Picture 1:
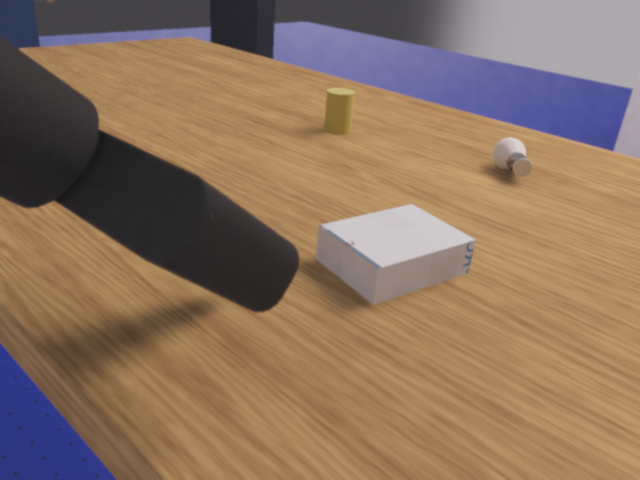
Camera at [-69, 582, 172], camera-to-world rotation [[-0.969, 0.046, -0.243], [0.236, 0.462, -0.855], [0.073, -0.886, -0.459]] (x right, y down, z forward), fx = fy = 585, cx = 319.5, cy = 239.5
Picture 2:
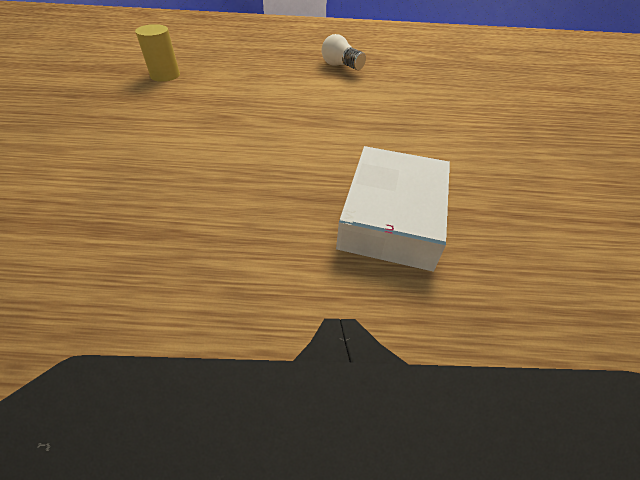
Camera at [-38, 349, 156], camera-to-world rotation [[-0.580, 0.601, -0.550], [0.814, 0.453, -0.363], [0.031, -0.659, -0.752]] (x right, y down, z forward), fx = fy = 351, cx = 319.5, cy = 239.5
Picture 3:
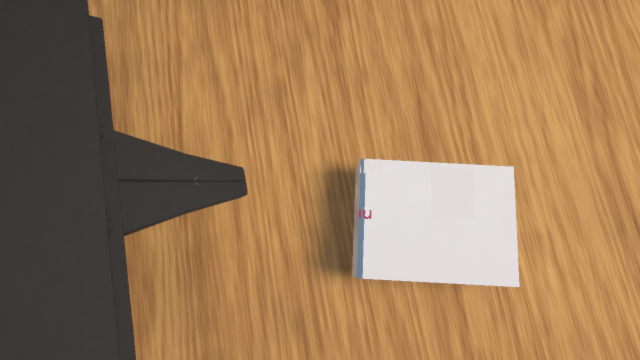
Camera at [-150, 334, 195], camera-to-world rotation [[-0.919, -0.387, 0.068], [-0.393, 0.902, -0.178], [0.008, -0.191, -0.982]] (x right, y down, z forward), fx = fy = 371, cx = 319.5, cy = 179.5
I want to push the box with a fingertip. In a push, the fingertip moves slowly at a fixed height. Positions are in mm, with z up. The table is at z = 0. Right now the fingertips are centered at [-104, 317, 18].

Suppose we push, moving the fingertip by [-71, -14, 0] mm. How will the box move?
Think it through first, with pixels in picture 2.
The push goes from [339, 324] to [388, 216].
In picture 2, it goes mostly up.
The center of mass is at [395, 203]. Projected to the push's height, it's at [398, 194].
The push's line passes through the center of mass.
Pushing up, through the center of mass, slides it with almost no turn.
Answer: It slides along with almost no turn.

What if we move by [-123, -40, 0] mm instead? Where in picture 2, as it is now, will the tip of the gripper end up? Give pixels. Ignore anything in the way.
[390, 156]

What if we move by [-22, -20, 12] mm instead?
[332, 254]

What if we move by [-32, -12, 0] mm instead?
[354, 264]

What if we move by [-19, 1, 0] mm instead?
[364, 296]

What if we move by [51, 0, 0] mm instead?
[260, 430]

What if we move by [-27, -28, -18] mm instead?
[321, 276]
